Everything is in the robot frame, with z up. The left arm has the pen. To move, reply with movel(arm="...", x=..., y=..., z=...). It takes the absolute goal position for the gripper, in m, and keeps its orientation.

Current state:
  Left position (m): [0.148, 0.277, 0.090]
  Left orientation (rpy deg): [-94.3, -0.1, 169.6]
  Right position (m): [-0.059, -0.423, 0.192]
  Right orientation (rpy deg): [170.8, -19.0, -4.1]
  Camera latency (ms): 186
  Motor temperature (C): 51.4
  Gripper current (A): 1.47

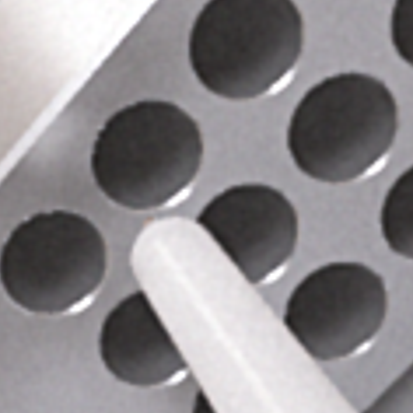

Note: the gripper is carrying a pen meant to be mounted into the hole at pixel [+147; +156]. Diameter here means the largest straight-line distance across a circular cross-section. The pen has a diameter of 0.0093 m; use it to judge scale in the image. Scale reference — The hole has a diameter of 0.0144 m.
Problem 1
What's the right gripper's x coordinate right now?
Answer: -0.059
